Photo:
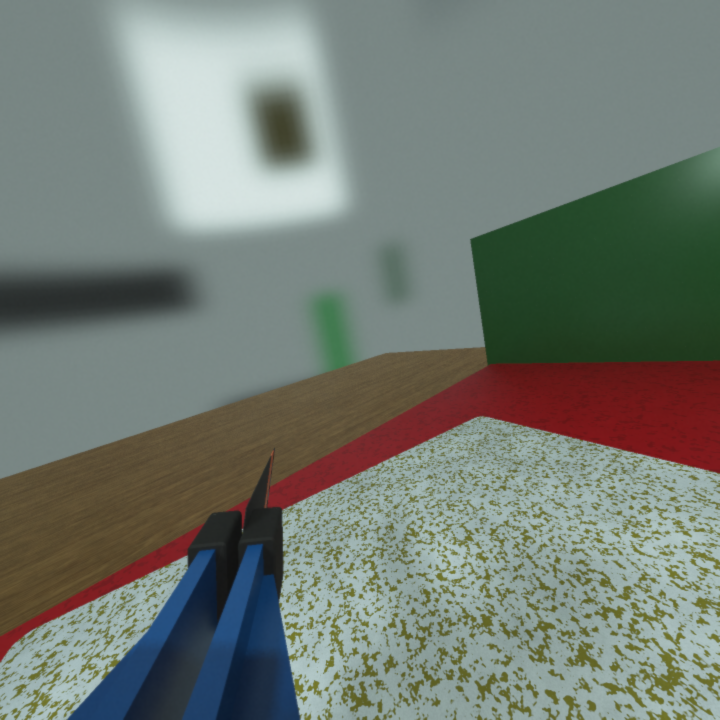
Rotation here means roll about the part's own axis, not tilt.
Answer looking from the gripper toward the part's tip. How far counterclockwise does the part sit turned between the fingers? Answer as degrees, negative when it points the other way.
-9
